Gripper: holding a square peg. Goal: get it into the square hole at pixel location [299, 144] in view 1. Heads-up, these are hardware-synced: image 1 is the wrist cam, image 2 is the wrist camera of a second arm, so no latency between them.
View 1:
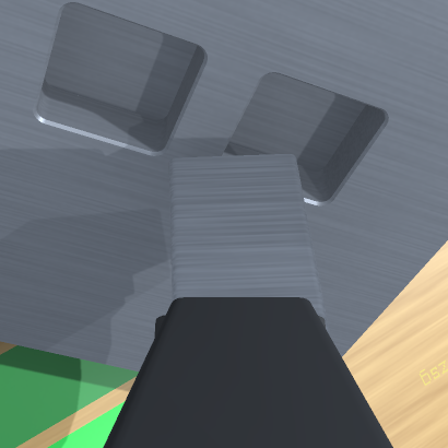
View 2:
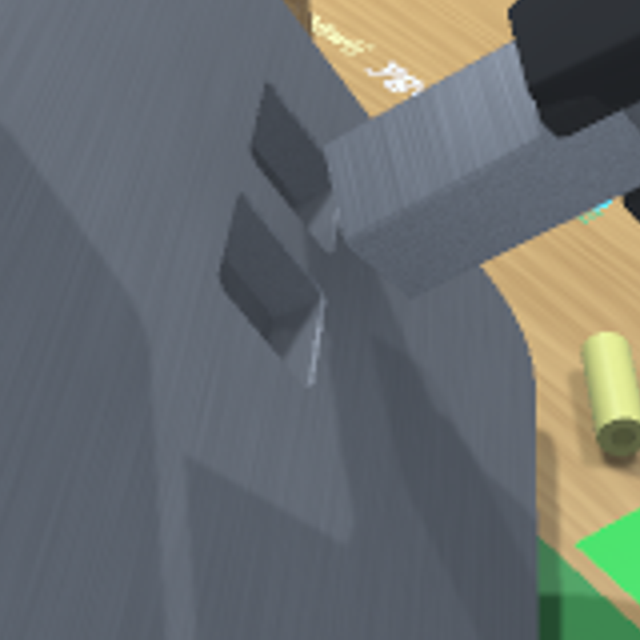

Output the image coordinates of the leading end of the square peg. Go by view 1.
(231, 202)

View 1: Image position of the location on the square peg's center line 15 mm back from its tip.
(241, 294)

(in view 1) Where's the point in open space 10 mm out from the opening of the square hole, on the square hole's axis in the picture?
(305, 198)

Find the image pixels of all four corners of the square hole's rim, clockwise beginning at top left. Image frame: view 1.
(266, 71), (390, 114), (326, 206), (214, 172)

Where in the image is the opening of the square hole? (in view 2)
(299, 166)

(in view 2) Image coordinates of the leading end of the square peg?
(368, 222)

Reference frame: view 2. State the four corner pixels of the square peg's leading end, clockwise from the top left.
(322, 142), (389, 202), (413, 301), (344, 244)

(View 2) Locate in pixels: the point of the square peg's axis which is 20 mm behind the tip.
(517, 143)

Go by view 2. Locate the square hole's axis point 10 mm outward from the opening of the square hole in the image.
(368, 130)

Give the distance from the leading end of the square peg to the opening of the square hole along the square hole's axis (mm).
5.5 mm

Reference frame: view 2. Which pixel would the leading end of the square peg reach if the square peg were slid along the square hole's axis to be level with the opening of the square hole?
(329, 240)

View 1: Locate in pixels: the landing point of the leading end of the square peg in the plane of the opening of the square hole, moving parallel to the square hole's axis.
(231, 173)

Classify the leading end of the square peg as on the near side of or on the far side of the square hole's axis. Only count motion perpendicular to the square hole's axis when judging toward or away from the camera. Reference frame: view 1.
far side

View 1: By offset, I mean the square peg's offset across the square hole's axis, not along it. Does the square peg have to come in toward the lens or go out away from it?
in

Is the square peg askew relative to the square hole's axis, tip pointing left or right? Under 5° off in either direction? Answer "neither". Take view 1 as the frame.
neither

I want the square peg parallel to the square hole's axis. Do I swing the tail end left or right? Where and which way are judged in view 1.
left

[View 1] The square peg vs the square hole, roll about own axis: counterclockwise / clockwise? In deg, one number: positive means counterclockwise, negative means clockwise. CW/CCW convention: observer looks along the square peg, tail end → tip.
21

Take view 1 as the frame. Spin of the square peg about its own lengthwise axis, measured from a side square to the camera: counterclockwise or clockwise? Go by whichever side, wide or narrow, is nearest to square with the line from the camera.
clockwise

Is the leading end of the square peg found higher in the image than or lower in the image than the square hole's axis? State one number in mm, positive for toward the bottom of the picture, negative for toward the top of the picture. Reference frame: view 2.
9.6

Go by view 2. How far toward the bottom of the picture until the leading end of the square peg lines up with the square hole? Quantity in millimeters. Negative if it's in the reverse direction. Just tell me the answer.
-9.6
